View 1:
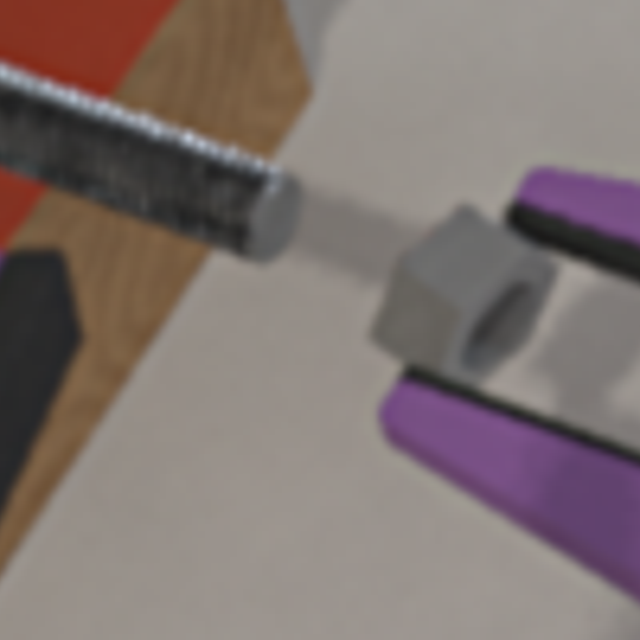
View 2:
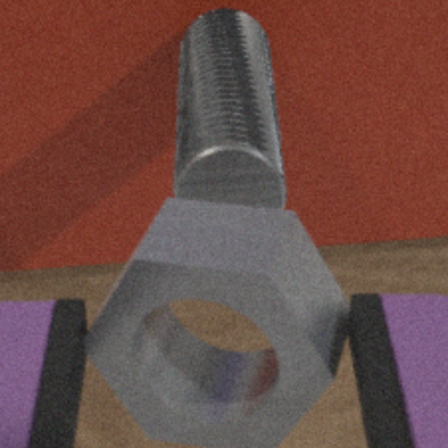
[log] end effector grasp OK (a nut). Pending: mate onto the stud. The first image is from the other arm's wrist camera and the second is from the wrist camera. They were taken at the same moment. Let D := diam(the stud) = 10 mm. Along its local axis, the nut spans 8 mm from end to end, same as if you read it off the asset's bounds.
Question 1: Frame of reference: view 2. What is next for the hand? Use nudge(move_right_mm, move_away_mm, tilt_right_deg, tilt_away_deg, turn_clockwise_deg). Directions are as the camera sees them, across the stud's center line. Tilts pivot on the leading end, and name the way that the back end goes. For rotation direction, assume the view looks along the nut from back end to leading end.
nudge(0.0, 0.0, 15, -5, 0)
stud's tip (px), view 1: x=279, y=220
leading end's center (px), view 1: x=432, y=277
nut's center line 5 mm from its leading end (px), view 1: x=471, y=306
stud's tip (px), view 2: x=230, y=198
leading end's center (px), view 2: x=233, y=294
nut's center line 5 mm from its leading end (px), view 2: x=216, y=333
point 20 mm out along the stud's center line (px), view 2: x=233, y=316
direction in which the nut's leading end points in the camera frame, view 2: [0.24, -0.62, 0.74]
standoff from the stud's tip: 16.8 mm
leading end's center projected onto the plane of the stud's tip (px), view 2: x=230, y=198
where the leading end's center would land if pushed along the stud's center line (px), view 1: x=279, y=220
